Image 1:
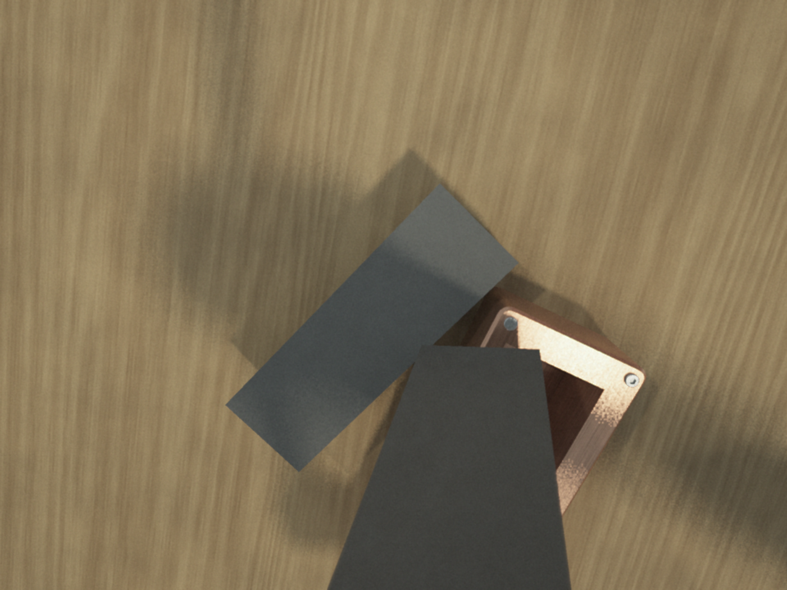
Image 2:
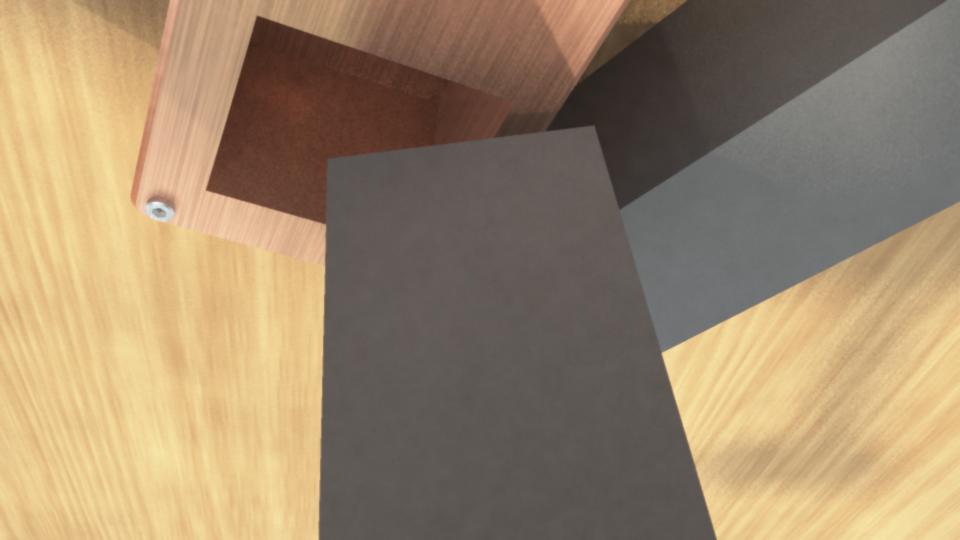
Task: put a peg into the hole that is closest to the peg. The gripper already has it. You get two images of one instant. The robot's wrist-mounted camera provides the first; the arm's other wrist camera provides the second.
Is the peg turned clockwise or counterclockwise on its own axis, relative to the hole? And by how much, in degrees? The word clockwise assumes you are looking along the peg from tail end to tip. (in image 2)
27.0° counterclockwise
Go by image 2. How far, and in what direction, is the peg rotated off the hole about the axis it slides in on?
27.0 degrees counterclockwise
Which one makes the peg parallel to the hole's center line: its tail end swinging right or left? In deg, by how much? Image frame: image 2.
6.3° left
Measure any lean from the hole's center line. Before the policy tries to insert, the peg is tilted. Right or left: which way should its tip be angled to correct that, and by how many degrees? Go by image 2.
Right, 6.3 degrees
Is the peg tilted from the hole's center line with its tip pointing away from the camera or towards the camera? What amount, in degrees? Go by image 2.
8.4° away
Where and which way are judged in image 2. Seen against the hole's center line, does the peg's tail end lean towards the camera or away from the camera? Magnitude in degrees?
8.4° towards
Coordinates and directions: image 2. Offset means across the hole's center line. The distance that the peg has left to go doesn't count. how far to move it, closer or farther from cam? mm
closer, 6.1 mm
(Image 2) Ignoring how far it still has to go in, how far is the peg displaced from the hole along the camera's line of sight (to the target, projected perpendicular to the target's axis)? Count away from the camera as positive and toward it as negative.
+6.1 mm
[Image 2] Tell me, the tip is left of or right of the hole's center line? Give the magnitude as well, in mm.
21.0 mm right
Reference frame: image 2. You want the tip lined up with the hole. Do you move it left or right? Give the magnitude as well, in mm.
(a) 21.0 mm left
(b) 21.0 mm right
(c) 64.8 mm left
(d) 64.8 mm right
a
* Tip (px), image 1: [479, 398]
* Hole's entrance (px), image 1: [529, 412]
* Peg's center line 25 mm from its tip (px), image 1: [475, 439]
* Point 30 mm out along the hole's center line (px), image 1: [546, 451]
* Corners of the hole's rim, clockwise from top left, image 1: [505, 343], [604, 389], [552, 478], [457, 434]
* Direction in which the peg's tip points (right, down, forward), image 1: [0.20, -0.31, 0.93]
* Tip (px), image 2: [472, 240]
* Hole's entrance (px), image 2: [351, 148]
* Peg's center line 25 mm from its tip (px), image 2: [488, 357]
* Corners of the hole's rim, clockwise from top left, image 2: [256, 15], [514, 102], [425, 252], [205, 190]
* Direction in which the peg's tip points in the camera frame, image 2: [-0.09, -0.69, 0.71]
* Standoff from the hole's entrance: 11.5 mm
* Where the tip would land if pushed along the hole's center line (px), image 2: [475, 188]
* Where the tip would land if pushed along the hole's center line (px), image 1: [477, 386]
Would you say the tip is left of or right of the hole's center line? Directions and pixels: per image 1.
Left
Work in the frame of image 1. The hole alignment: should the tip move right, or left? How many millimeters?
15.5 mm right
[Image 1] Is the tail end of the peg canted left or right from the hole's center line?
Left
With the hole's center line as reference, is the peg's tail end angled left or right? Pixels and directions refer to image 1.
Left
